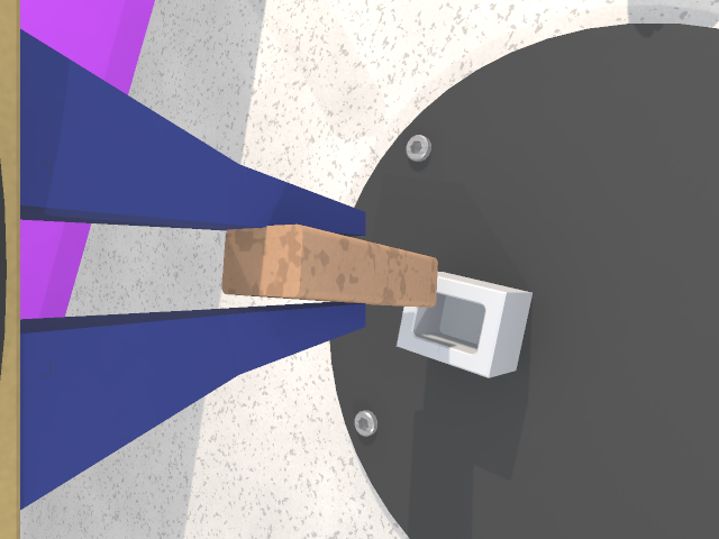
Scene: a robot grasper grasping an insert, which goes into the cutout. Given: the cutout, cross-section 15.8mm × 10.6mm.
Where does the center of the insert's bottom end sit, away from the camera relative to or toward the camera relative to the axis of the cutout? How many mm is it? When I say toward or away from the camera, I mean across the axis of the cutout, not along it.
Away, 6.1 mm

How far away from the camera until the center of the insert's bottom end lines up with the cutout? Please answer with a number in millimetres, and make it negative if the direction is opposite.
-6.1

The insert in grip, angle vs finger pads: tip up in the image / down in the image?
Down

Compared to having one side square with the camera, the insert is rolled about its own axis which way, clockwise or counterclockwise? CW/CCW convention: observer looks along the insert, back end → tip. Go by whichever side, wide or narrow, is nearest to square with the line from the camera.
Counterclockwise

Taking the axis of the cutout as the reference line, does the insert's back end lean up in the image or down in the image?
Up

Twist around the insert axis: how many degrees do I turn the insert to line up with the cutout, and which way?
11°, clockwise

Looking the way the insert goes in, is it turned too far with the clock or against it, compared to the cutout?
Against it

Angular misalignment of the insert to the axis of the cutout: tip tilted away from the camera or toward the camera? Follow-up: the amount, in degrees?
Away, 4 degrees

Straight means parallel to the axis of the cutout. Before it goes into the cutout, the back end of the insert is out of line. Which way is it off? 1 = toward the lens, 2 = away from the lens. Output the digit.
1
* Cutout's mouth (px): (446, 321)
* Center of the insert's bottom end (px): (403, 281)
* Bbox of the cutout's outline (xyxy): [411, 288, 485, 355]
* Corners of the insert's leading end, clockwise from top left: (373, 257), (438, 257), (435, 307), (371, 304)
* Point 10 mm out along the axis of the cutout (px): (422, 322)

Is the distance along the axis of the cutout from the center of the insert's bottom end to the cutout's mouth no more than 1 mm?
No
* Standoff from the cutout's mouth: 7.3 mm
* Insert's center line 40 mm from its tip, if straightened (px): (261, 276)
